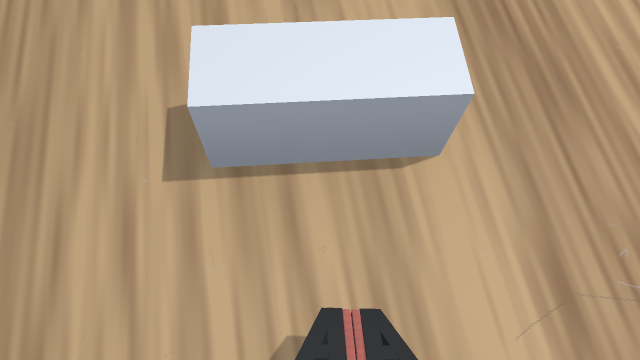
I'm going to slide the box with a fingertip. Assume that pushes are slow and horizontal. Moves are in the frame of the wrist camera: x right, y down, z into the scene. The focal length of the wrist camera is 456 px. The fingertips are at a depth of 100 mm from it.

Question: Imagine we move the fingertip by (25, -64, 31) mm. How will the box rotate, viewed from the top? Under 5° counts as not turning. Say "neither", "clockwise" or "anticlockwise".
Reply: anticlockwise

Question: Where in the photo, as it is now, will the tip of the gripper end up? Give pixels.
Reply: (428, 63)

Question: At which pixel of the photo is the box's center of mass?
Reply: (326, 96)

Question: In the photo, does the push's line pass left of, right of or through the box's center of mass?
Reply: Right of it

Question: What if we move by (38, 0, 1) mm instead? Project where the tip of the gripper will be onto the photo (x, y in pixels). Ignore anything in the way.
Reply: (519, 317)

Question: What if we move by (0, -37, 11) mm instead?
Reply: (347, 151)

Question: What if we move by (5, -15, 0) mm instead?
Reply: (372, 249)

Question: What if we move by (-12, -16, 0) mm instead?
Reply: (294, 247)
